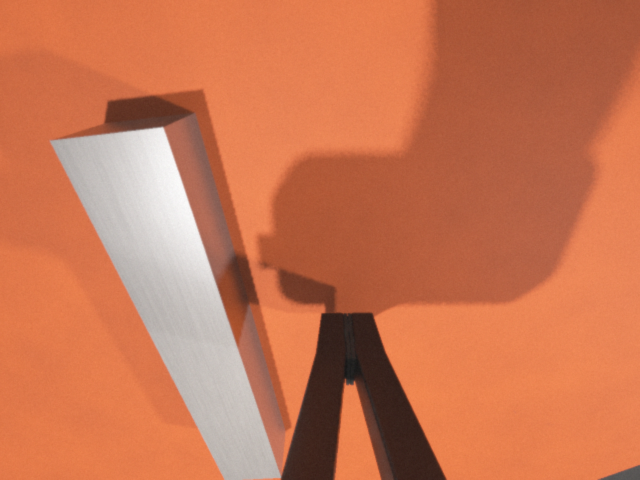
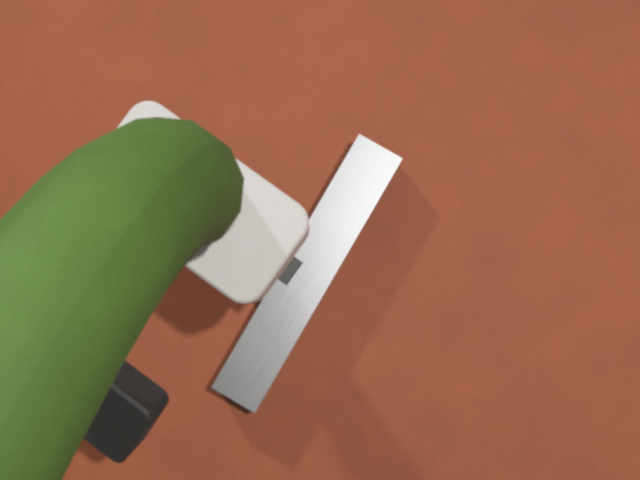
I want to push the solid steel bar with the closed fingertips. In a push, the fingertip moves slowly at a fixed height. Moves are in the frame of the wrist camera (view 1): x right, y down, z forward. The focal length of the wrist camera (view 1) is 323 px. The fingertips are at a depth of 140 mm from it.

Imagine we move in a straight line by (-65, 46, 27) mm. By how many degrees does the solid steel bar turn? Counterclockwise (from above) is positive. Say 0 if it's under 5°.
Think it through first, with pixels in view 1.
The push goes from (346, 326) to (216, 401).
In view 1, it goes mostly left.
The center of mass is at (213, 343). Projected to the push's height, it's at (215, 338).
The push's line passes below the center of mass.
Pushing left, below the center of mass, turns it clockwise.
Answer: -22
